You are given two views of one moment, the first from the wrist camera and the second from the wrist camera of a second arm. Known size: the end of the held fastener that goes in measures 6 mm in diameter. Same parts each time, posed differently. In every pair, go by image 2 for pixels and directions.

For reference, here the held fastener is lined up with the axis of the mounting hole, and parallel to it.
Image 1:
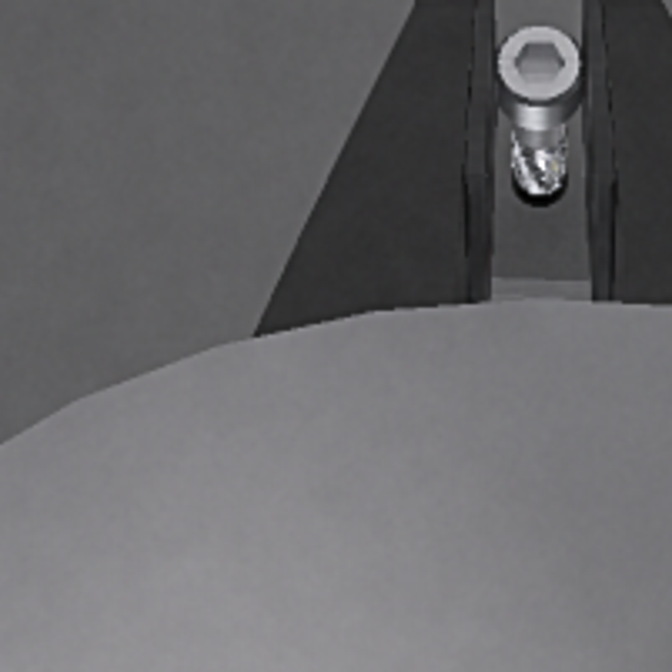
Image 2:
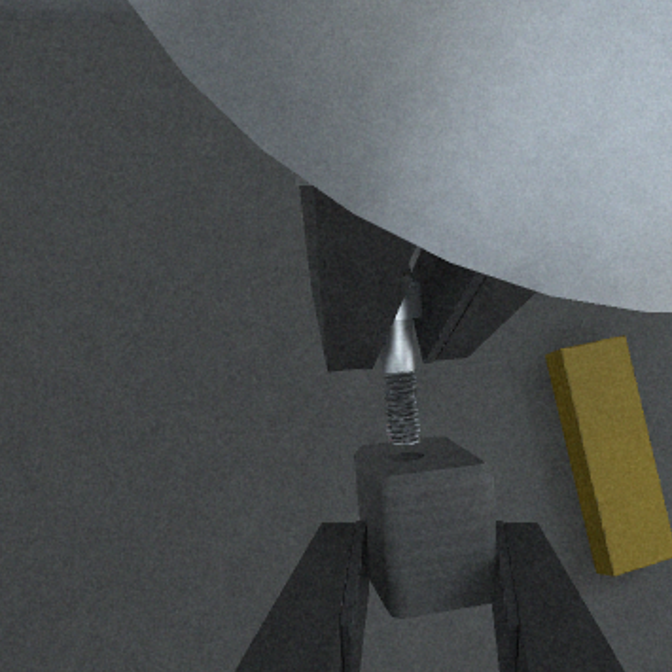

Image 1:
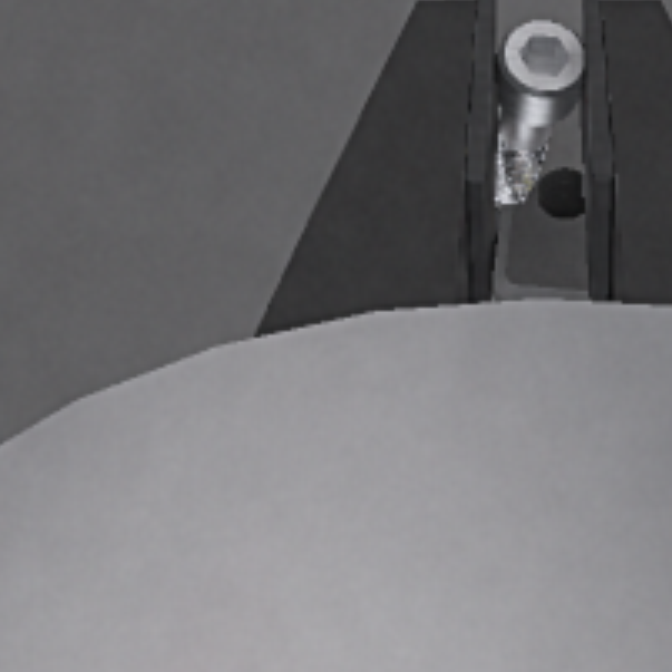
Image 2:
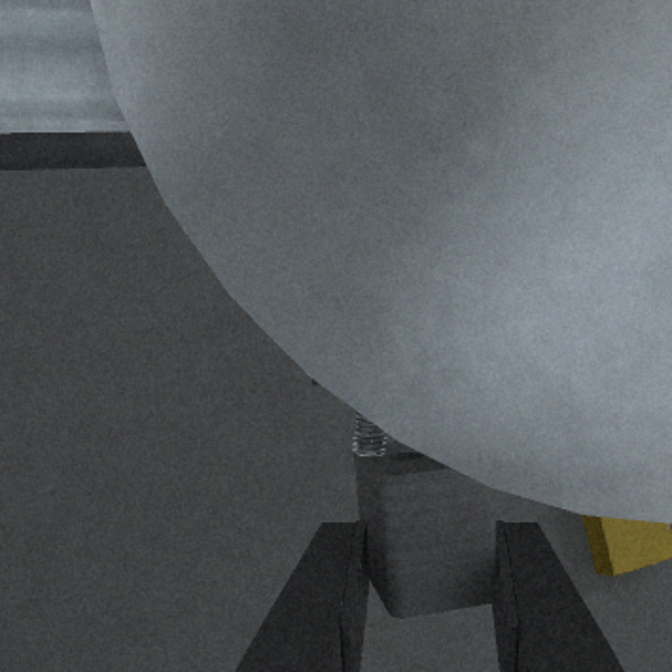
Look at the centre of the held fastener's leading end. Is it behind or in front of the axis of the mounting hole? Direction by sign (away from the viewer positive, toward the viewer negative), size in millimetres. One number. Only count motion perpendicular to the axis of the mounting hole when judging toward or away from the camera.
-1.4
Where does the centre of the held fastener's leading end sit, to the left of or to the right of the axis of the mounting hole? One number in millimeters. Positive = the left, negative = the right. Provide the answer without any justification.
6.4
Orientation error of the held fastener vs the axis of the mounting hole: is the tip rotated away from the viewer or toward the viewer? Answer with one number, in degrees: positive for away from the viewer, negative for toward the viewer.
1.3
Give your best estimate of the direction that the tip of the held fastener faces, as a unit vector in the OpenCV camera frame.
[-0.10, 0.97, 0.24]

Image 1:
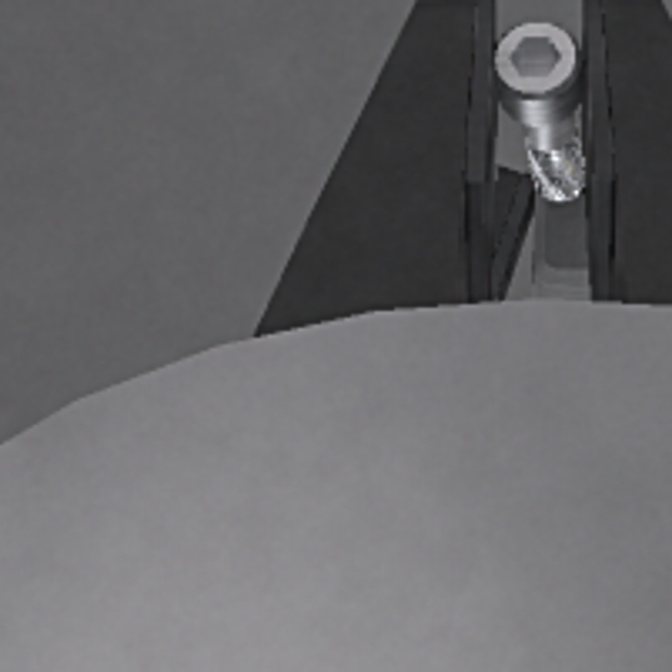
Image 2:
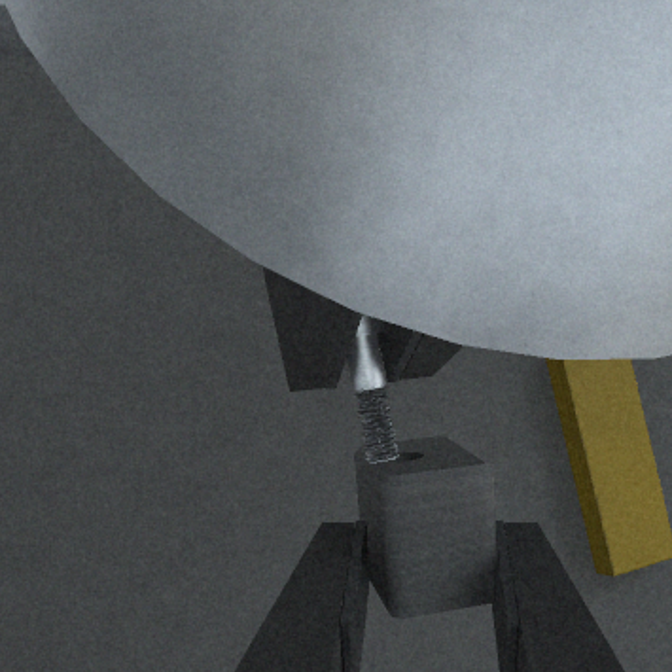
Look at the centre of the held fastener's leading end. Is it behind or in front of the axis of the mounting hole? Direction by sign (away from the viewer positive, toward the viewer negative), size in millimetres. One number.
-2.5
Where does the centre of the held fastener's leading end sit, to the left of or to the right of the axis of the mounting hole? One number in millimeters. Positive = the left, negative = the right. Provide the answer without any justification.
3.9
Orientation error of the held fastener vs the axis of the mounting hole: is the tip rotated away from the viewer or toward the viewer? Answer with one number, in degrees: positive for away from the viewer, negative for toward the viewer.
-1.9
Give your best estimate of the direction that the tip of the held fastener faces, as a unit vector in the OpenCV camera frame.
[0.17, 0.97, 0.20]

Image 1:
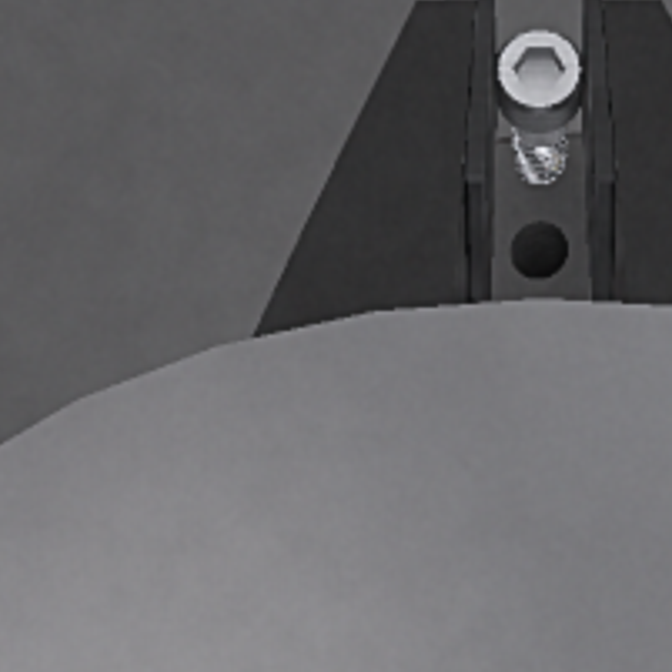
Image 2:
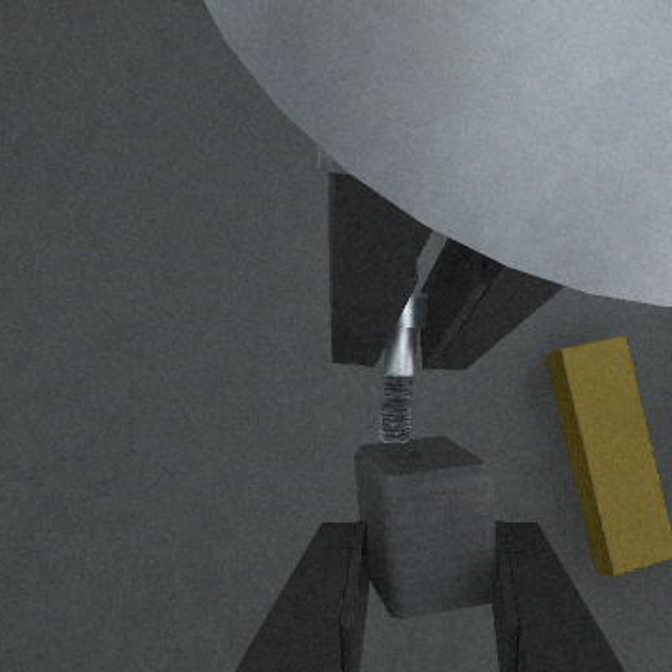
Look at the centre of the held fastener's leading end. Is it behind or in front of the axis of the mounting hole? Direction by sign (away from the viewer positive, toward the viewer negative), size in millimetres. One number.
10.1
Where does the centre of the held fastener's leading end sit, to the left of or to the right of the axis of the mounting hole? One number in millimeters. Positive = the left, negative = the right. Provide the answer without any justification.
2.0
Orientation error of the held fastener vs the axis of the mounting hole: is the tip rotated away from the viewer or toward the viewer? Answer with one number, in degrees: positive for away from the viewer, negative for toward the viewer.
0.8
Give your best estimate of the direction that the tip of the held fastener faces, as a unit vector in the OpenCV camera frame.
[-0.09, 0.97, 0.23]
